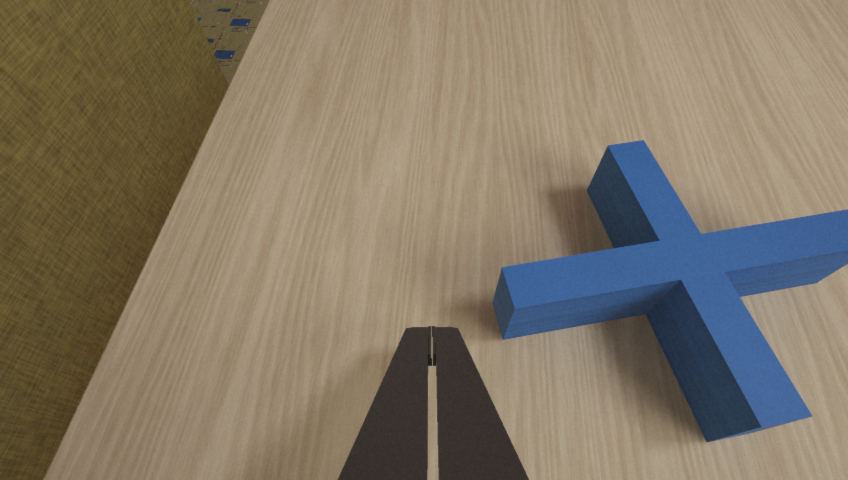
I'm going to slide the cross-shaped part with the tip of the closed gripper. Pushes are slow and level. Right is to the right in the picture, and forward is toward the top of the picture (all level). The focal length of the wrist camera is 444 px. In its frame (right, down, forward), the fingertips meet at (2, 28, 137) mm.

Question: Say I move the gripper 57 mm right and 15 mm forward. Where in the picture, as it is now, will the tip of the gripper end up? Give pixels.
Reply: (606, 287)

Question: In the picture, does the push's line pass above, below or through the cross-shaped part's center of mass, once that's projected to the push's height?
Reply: Through it

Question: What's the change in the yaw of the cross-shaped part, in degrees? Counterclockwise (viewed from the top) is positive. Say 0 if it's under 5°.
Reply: 0
